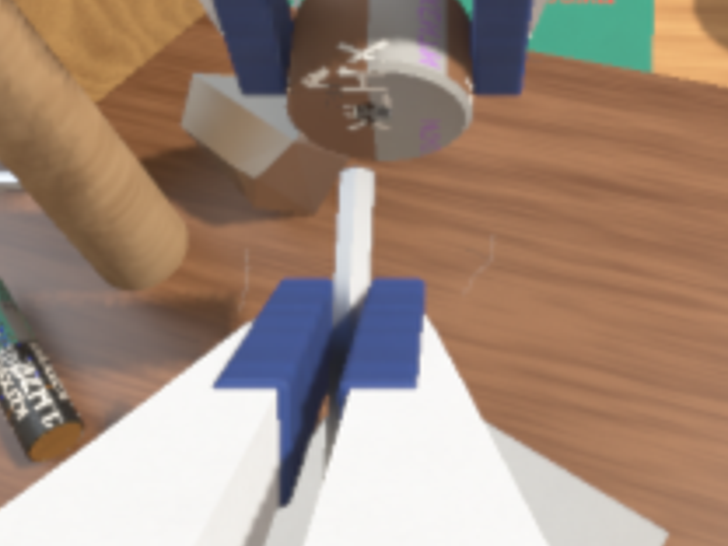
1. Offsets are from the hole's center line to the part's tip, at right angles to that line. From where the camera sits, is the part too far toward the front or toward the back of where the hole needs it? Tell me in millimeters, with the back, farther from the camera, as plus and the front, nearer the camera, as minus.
+2.6 mm
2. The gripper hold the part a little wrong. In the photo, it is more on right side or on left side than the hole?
Left side
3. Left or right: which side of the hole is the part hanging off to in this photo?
left
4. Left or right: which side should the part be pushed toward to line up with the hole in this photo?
right
